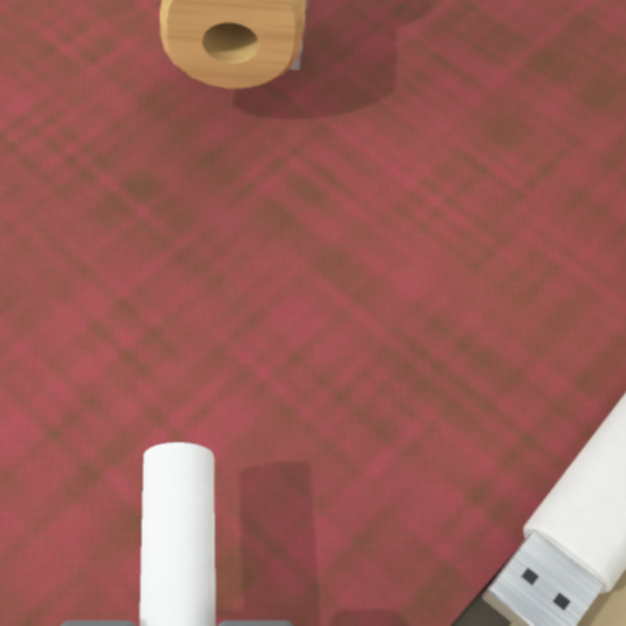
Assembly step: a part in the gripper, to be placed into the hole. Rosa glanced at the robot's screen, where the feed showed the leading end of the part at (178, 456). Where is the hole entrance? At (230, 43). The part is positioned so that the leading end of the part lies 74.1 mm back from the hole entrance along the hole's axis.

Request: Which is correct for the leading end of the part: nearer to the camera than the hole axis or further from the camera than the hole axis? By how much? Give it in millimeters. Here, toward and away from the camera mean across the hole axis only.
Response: further, 2.0 mm
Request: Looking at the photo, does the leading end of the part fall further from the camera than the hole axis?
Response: yes
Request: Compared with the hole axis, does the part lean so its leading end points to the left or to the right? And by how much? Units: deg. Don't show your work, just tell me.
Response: left, 6°
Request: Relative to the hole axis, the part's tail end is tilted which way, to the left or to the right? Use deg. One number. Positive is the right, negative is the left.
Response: 6
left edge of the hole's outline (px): (202, 40)
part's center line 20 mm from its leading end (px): (177, 606)
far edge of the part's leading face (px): (177, 468)
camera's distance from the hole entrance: 17.8 cm
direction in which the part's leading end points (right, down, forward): [0.00, -0.86, 0.51]
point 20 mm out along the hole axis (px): (219, 135)
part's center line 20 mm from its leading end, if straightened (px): (160, 605)
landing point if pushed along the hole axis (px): (227, 51)
